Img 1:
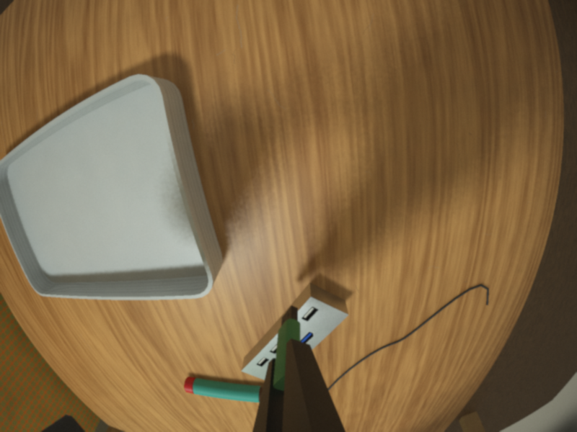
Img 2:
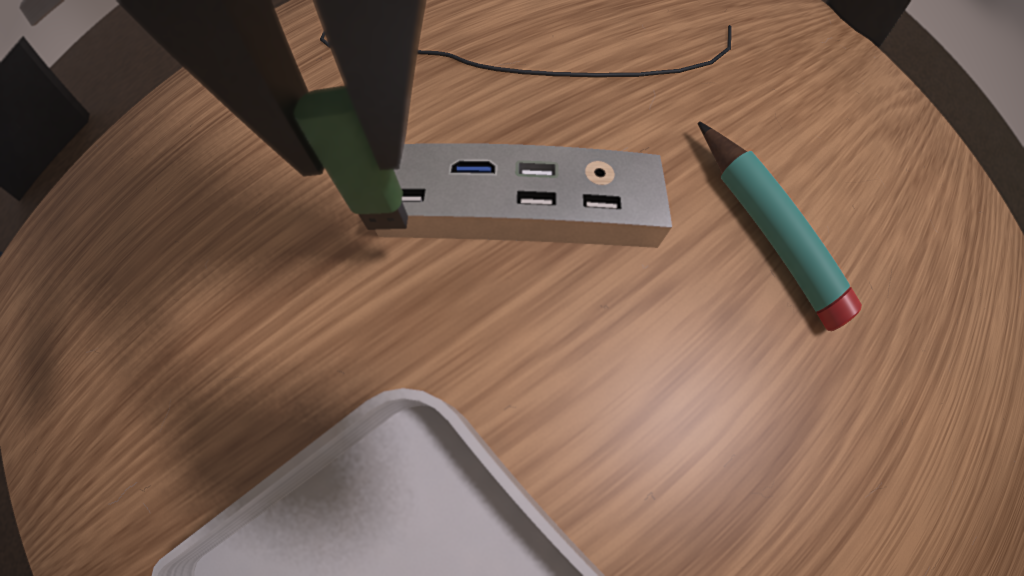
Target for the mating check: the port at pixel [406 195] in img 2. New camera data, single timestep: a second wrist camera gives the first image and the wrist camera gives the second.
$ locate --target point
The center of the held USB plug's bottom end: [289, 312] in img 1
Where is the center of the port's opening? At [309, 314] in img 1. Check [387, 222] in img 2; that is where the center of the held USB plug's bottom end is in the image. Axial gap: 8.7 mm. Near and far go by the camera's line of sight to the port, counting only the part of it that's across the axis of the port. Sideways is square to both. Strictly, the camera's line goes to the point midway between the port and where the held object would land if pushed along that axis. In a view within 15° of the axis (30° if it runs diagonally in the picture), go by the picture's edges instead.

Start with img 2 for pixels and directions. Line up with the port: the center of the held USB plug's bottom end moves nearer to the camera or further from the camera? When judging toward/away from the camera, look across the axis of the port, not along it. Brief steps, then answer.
Img 2: tip at [387, 222], port at [406, 195]
Img 1: tip at [289, 312], port at [309, 314]
Let g be the gap along the axis, d the offset away from img 2's camera, and s the offset to the right in img 2
s ≈ -8.6 mm
In img 2 it looks -5.4 mm out along the axis: 0.59 g + 0.8 d + 0.04 s = -5.4
In img 1 it looks -11.7 mm across the axis (right is positive): 0.99 d - 0.11 s = -11.7
Solving: g = 8.8 mm, d = -12.8 mm
=> further
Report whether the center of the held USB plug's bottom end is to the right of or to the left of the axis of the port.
left
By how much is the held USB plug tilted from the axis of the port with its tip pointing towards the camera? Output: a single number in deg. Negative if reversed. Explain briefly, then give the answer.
If it were straight, the held USB plug would be seen about 34° from end-on
It's seen about 34° from end-on
Its back end leans 34 - 34 = 0°
=> 0
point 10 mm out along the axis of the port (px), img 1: [310, 325]
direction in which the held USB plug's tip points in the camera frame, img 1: [0.03, -0.36, 0.93]
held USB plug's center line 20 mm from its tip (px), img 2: [367, 183]
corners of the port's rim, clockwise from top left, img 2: [389, 188], [426, 188], [423, 201], [386, 201]
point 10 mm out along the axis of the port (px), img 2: [399, 177]
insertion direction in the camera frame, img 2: [-0.01, 0.36, 0.93]
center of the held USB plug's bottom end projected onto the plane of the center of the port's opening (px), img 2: [395, 236]
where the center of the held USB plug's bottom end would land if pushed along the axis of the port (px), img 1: [290, 303]
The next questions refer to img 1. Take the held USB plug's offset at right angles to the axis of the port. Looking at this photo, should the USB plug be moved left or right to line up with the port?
It should be moved right.
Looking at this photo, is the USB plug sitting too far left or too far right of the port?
It's sitting too far left.
